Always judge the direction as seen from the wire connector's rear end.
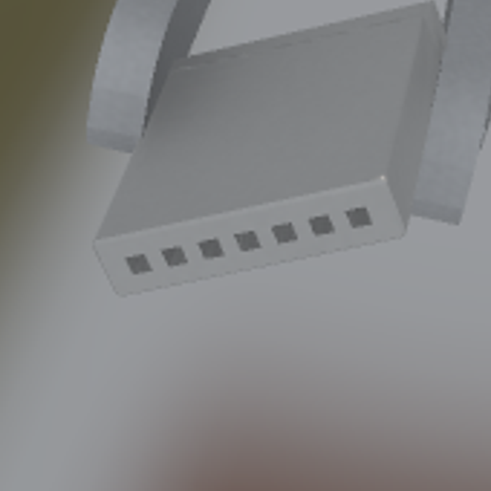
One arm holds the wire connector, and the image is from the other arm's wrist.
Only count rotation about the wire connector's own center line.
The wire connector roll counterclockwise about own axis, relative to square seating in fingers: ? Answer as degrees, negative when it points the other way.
-29.6

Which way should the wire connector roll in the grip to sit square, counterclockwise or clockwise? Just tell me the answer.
counterclockwise
